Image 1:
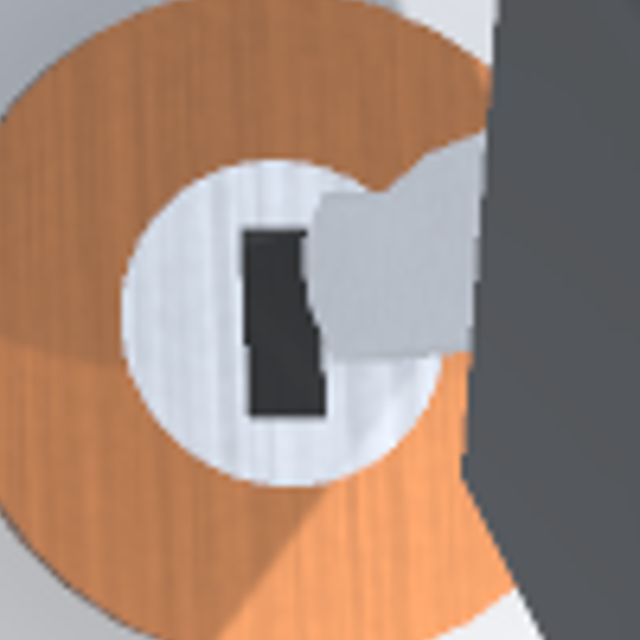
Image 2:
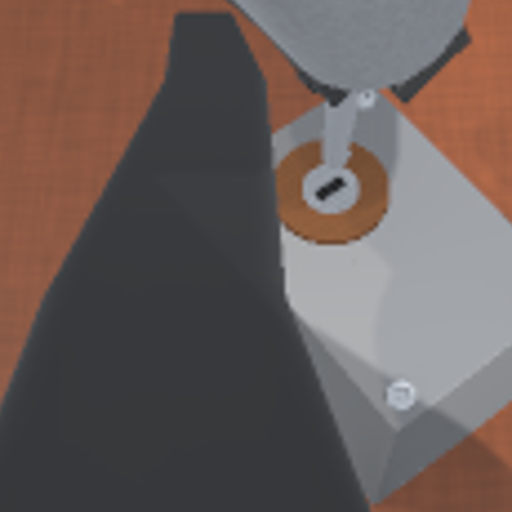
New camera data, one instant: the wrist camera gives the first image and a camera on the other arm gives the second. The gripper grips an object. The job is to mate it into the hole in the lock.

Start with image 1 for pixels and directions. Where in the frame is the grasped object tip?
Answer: [340, 268]
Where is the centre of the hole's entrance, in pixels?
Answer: [282, 322]
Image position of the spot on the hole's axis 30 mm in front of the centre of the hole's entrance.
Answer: [520, 279]
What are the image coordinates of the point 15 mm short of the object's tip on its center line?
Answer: [460, 241]
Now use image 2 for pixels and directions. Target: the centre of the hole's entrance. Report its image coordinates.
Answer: [330, 188]
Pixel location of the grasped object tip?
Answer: [337, 162]
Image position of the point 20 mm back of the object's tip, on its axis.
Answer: [341, 111]
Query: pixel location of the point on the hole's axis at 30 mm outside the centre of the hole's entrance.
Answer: [336, 113]
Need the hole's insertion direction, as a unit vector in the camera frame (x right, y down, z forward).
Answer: [0.13, 0.64, 0.76]
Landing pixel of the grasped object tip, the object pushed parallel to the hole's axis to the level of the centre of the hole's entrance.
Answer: [335, 184]
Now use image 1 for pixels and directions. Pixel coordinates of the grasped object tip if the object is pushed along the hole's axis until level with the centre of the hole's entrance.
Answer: [277, 281]
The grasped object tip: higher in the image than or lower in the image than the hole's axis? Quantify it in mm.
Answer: higher, 1.6 mm
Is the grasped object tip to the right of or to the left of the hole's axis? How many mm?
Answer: left, 0.1 mm
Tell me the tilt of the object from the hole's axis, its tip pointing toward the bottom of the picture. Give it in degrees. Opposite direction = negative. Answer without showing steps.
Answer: 0
